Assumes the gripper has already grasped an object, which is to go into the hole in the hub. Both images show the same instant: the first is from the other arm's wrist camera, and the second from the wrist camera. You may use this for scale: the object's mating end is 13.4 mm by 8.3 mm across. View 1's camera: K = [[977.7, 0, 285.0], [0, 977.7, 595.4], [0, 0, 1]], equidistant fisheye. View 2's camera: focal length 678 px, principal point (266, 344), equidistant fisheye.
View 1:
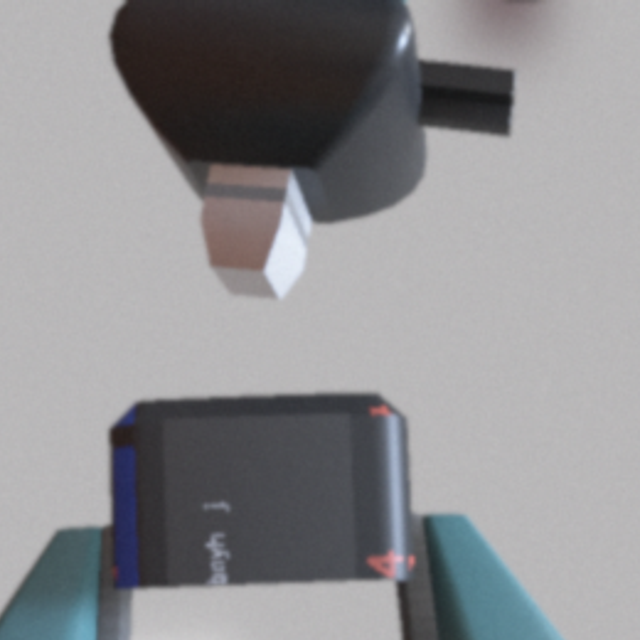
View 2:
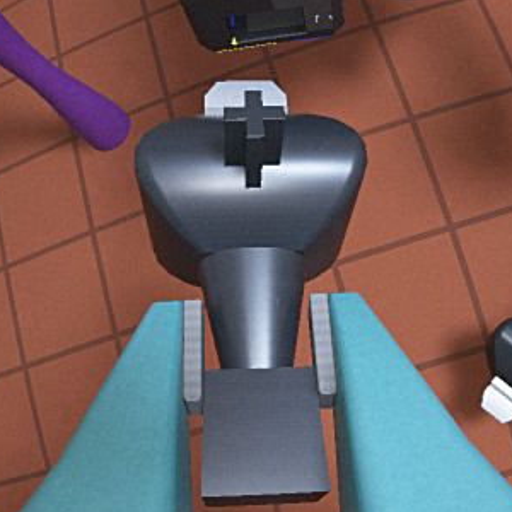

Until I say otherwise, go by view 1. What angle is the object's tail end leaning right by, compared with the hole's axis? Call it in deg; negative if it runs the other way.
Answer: +11.6
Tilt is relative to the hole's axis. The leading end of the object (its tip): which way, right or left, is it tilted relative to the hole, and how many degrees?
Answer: Left, 11.6°
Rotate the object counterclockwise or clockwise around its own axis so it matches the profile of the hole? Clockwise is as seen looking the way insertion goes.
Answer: Counterclockwise
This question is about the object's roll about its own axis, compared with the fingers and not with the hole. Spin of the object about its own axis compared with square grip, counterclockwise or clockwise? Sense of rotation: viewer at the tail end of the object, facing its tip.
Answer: Clockwise
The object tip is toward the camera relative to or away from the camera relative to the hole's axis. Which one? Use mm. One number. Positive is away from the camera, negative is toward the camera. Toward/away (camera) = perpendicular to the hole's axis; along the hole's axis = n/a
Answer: +5
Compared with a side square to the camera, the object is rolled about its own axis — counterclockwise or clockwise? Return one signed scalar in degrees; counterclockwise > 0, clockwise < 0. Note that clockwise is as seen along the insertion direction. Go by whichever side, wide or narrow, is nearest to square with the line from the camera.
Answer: -15.4
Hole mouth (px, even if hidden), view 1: (218, 420)
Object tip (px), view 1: (246, 283)
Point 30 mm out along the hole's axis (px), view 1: (211, 139)
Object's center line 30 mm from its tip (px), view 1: (293, 43)
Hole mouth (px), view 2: (265, 25)
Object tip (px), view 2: (244, 91)
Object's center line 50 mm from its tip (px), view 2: (257, 369)
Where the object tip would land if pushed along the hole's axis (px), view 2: (237, 20)
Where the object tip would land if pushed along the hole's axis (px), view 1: (251, 426)
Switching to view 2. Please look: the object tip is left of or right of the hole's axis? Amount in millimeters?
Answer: Left, 5 mm
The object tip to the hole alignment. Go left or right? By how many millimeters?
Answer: Right, 5 mm
